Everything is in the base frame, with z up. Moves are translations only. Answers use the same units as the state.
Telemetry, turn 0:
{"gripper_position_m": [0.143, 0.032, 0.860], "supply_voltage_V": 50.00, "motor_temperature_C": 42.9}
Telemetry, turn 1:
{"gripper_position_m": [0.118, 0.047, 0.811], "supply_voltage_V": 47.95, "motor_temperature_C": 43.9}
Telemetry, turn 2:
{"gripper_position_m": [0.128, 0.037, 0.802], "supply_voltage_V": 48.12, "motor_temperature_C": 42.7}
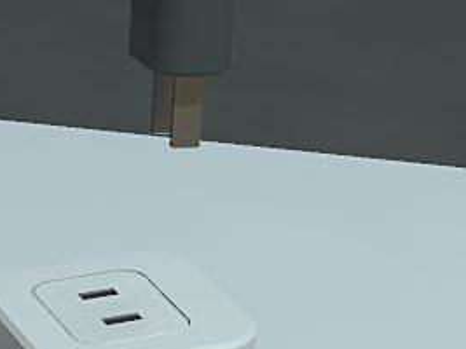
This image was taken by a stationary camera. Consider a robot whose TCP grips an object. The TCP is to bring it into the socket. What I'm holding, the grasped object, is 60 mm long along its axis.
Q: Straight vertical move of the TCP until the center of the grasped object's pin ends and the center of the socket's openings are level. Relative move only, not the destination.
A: [0.000, 0.000, -0.020]
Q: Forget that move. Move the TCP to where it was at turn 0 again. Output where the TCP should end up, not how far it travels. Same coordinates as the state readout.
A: [0.143, 0.032, 0.860]
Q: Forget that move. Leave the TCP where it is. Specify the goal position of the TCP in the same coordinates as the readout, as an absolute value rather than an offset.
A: [0.128, 0.037, 0.802]
